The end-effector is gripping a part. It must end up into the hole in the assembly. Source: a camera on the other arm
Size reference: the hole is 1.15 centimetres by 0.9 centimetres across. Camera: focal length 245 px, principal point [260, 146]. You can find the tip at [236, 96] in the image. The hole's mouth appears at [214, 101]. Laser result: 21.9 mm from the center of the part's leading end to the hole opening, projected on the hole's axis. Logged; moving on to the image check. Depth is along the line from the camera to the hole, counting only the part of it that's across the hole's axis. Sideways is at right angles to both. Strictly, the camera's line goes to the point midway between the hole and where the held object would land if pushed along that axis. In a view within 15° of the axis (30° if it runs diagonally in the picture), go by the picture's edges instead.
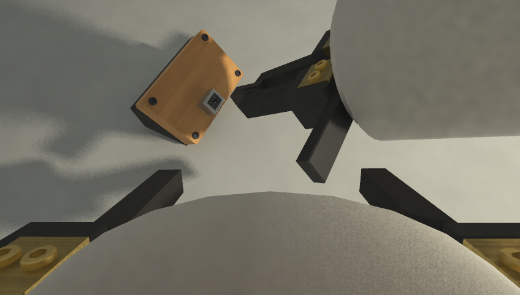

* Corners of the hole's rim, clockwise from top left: [214, 92], [222, 99], [215, 110], [206, 102]
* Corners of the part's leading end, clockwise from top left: [236, 86], [242, 95], [235, 105], [229, 96]
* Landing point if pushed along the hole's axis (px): [220, 100]
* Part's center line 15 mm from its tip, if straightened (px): [248, 92]

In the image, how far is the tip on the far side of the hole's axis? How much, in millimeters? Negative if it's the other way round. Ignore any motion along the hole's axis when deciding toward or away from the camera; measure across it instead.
5.6

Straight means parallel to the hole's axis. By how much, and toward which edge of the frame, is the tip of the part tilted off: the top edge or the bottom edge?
4° toward the top edge
